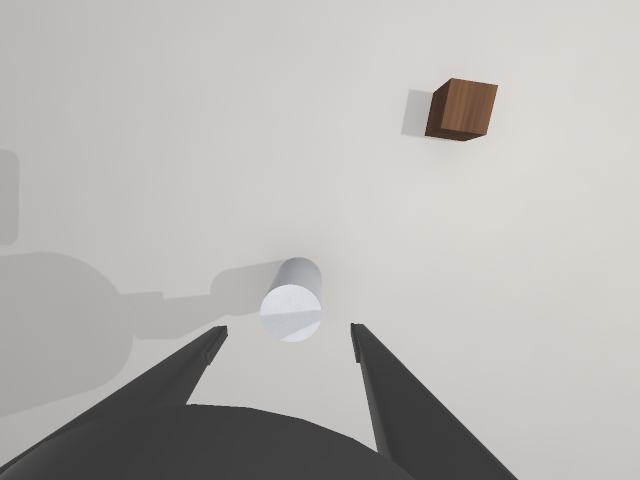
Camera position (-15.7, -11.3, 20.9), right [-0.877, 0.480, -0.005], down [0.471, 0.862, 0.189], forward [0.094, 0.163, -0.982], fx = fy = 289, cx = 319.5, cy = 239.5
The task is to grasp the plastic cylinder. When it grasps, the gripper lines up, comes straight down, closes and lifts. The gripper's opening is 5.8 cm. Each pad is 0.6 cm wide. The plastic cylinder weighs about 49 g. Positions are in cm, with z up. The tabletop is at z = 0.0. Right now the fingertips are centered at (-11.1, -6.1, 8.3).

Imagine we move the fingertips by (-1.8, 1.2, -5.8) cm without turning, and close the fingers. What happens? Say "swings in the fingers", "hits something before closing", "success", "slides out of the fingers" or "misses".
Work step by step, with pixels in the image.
Open fingertips: (287, 289) and (374, 288)
Their height above the table: 2.5 cm
Way in: a finger hits the plastic cylinder at (278, 316).
Answer: hits something before closing
